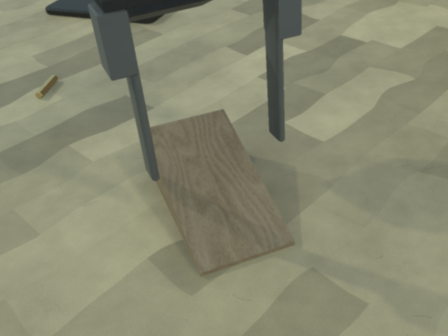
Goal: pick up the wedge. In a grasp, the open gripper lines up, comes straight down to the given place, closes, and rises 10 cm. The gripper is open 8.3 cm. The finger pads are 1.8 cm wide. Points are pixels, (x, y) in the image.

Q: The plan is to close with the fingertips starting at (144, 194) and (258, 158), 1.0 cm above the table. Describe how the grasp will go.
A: It's held firmly, and lifts cleanly.
